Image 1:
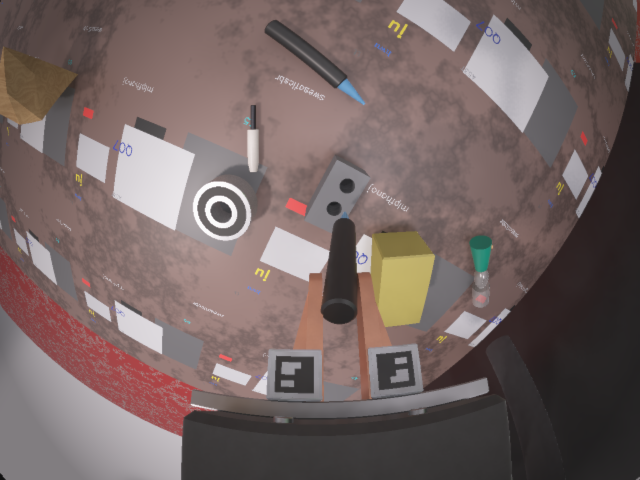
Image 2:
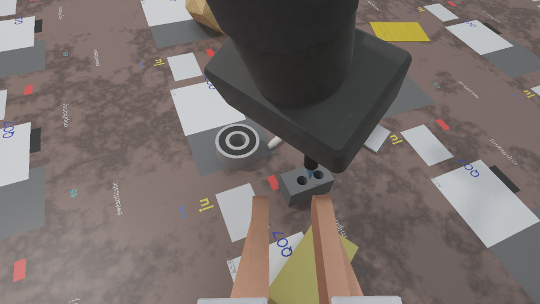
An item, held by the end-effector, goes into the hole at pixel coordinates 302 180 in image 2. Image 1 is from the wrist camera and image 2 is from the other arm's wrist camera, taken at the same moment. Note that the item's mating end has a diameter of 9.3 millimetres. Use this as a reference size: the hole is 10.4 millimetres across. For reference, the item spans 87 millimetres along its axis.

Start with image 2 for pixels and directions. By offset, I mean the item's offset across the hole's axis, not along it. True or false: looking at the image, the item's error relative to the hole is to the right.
True
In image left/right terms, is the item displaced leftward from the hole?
No
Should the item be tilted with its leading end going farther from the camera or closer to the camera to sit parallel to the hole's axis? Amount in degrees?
1° farther
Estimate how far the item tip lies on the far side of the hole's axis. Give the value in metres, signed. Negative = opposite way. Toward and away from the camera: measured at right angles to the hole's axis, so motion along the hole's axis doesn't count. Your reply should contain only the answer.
-0.001
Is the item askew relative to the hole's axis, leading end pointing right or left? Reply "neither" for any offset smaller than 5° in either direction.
right
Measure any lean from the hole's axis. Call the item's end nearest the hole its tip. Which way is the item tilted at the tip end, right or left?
Right
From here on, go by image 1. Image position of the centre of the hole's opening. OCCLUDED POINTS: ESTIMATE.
(334, 208)
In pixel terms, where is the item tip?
(344, 212)
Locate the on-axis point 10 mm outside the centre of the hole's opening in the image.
(335, 214)
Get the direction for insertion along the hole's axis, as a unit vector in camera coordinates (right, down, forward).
[-0.01, -0.46, 0.89]
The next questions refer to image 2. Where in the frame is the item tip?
(309, 178)
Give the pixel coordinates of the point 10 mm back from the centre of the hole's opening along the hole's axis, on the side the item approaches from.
(303, 175)
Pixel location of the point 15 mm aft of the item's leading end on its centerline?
(310, 169)
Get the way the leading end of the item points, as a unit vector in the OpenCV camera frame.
[0.05, 0.63, 0.78]
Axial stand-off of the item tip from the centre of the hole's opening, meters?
0.010 m
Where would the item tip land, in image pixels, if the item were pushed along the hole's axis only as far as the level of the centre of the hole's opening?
(308, 183)
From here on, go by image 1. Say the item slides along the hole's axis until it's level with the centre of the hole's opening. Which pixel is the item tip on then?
(343, 207)
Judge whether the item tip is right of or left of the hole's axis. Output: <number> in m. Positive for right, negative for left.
+0.006
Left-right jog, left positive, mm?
6 mm
